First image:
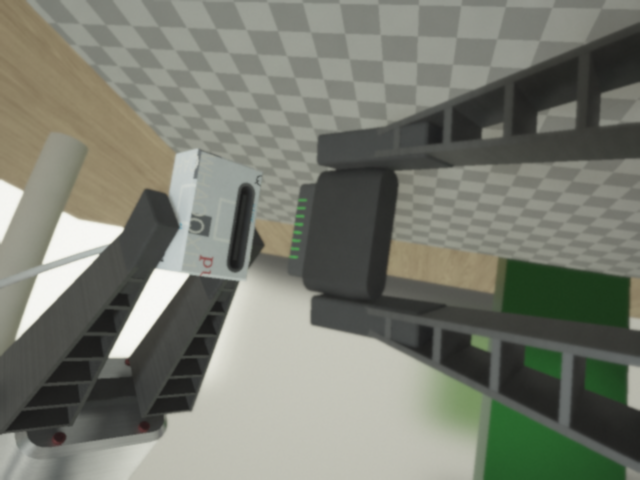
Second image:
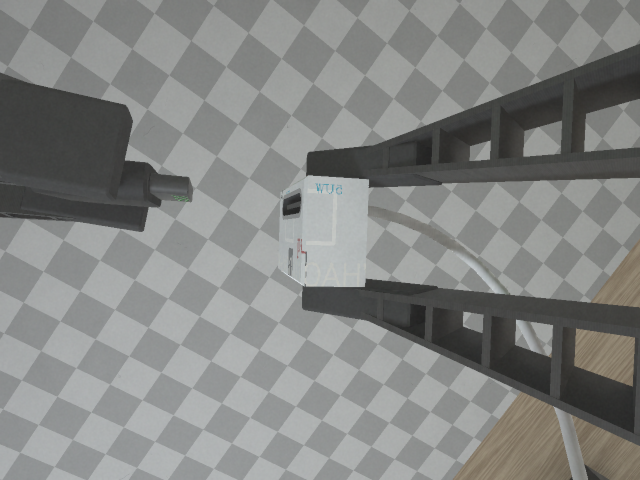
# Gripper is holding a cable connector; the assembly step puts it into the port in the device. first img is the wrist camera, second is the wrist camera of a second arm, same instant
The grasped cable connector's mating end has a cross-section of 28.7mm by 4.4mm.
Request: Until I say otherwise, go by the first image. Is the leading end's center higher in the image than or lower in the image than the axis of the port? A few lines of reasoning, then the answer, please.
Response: Leading end at (298, 229), port at (241, 227)
Gap along the axis ≈ 26.7 mm
Pushed straight in, it lands at (247, 229)
Its miss has a component of 1.8 px toward the bottom of the picture
Scale that way ≈ 2.87 px/mm
Offset = 1.8 / 2.87 = 0.6 mm
Answer: Lower
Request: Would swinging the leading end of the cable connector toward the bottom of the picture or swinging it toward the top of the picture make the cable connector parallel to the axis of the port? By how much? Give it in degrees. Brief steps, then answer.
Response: Leading end at (298, 229)
30 mm back along its center line: (378, 233)
If it were straight, that would be at (376, 230)
The difference has a component of 3.0 px toward the bottom of the picture
At about 3.88 px/mm, that's 3.0 / 3.88 = 0.8 mm
Its back end leans asin(0.8 / 30) = 2° that way, so its leading end points toward the top of the picture
Answer: Down, 2°
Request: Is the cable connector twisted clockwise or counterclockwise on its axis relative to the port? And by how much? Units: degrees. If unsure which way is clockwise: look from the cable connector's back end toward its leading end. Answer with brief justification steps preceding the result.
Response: Across its leading end, its midline runs from (291, 275) to (305, 184)
Matched to the port, that would run from (290, 275) to (305, 184)
So it's rolled about 0°
Answer: 0°
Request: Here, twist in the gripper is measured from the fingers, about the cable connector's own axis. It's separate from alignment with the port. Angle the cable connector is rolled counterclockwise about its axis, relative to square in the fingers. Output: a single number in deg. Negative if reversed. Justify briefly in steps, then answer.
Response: Across its leading end, its midline runs from (291, 275) to (305, 184)
Square in the fingers, that would run from (296, 275) to (300, 183)
So it's rolled about 9° clockwise
Answer: -9
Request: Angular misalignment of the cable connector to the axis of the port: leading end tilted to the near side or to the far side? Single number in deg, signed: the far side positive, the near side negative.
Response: -2
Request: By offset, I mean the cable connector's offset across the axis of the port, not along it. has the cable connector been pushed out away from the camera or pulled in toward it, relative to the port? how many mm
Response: pushed out away from the camera, 2.5 mm
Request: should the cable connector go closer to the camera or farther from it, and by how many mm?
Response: closer to the camera, 2.5 mm
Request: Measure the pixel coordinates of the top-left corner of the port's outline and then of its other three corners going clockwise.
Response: (241, 184), (253, 188), (240, 269), (228, 267)
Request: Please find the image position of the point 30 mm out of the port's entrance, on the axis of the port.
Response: (299, 227)
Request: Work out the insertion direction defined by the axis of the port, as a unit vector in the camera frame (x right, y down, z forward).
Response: [-0.71, -0.02, 0.71]
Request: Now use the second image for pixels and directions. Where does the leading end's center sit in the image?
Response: (190, 191)
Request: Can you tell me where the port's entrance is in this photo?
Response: (290, 205)
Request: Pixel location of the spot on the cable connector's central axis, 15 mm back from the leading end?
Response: (129, 185)
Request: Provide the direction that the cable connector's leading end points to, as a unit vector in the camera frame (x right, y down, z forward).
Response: [0.97, 0.06, 0.26]
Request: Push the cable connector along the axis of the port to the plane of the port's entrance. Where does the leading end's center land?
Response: (291, 196)
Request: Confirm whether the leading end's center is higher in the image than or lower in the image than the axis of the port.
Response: Higher
